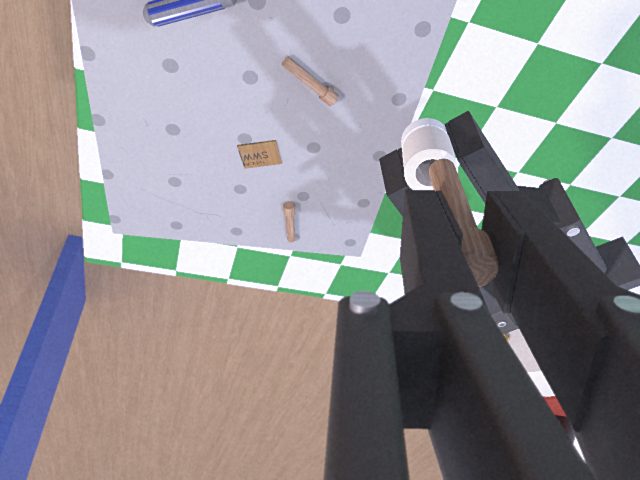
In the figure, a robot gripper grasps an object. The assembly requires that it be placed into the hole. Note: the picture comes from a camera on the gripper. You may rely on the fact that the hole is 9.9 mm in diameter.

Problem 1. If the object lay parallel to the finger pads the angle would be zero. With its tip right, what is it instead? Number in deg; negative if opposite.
0
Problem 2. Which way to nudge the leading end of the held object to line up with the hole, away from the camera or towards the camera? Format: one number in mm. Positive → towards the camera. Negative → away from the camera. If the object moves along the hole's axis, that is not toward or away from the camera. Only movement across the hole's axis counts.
-4
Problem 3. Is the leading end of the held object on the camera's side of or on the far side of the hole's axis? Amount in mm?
Camera's side, 4 mm
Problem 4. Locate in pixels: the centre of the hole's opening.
(431, 173)
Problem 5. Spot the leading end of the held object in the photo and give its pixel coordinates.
(442, 170)
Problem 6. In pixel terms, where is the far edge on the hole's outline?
(433, 186)
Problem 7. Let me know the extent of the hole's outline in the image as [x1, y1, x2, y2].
[415, 159, 447, 186]
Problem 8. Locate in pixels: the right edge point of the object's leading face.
(455, 167)
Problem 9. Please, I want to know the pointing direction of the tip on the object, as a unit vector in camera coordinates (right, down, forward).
[0.02, -0.59, 0.81]
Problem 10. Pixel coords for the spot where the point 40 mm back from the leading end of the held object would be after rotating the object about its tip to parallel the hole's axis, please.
(460, 254)
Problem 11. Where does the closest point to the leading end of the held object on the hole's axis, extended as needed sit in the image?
(433, 183)
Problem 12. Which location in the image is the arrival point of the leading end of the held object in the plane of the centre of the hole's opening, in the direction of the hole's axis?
(439, 160)
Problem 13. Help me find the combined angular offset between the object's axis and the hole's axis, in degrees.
3 deg
